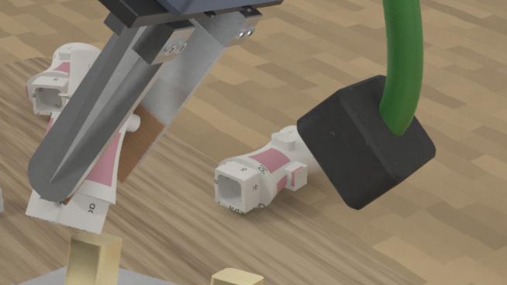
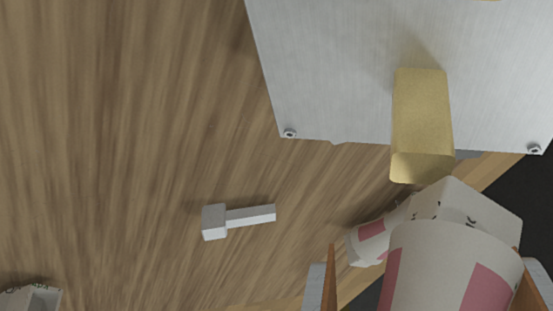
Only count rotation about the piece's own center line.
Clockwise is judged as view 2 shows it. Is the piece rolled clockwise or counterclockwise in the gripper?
Clockwise
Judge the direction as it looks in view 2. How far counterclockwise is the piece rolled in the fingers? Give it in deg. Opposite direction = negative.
-24
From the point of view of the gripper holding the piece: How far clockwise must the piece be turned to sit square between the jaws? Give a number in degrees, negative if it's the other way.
-24
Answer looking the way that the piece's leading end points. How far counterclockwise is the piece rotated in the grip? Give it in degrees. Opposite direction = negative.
-24
